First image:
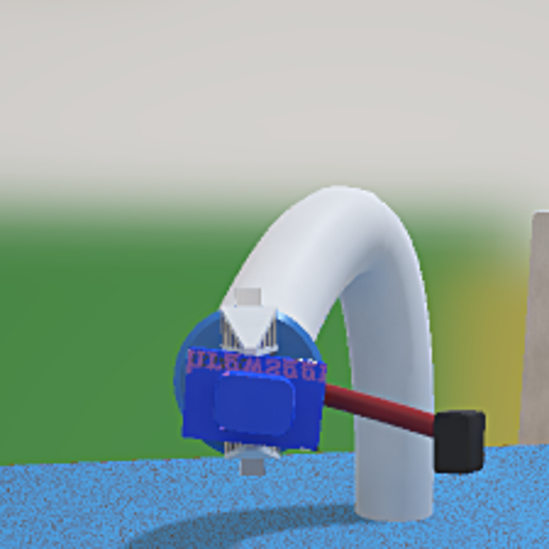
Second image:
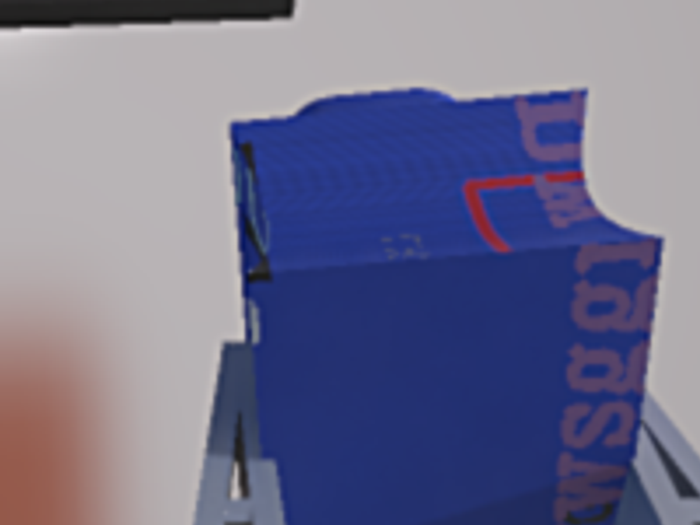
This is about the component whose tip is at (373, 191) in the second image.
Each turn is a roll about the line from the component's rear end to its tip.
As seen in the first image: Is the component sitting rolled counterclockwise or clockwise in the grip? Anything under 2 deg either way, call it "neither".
clockwise
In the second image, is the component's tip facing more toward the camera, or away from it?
away
